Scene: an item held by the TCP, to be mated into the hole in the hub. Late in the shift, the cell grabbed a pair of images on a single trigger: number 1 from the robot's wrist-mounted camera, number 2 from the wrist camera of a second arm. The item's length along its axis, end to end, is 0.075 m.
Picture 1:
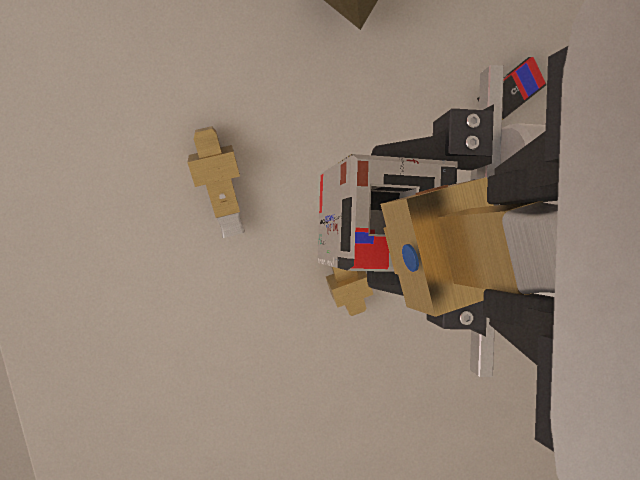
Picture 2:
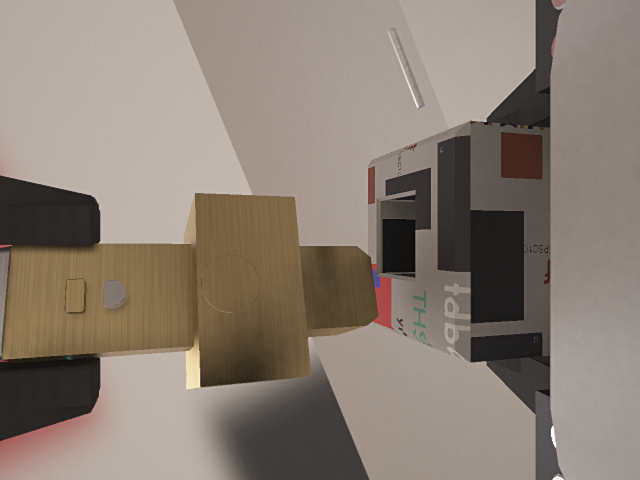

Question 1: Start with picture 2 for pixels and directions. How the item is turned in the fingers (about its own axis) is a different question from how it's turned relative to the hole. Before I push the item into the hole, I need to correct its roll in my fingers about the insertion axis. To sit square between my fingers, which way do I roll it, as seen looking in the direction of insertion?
Clockwise
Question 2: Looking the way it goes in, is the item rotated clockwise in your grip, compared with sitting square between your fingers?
No
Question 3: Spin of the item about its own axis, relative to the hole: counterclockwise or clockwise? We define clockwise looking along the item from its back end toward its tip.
Counterclockwise
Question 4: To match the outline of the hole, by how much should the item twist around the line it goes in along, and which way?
Clockwise, 17.1°.
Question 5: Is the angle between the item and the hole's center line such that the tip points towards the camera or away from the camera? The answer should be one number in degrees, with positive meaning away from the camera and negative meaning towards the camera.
+2.7
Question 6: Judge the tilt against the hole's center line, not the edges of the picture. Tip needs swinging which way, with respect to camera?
Toward the camera.
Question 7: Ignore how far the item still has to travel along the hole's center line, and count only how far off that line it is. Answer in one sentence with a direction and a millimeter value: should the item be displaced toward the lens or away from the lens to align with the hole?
It should be displaced 0.9 mm away from the lens.
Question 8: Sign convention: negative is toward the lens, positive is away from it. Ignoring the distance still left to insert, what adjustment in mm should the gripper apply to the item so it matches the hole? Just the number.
0.9
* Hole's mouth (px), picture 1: (394, 210)
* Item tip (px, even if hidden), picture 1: (405, 244)
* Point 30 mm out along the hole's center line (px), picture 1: (432, 204)
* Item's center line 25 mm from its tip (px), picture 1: (445, 245)
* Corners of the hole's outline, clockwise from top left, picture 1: (372, 185), (417, 188), (415, 235), (370, 233)
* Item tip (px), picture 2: (362, 292)
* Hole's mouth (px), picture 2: (394, 236)
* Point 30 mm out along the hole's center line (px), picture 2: (249, 236)
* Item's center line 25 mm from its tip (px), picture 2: (237, 296)
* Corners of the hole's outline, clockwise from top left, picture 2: (377, 200), (413, 194), (413, 278), (377, 272)
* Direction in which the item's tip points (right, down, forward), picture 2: [0.94, 0.00, 0.35]
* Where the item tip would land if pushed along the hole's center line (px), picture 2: (397, 291)
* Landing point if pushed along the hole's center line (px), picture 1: (397, 244)
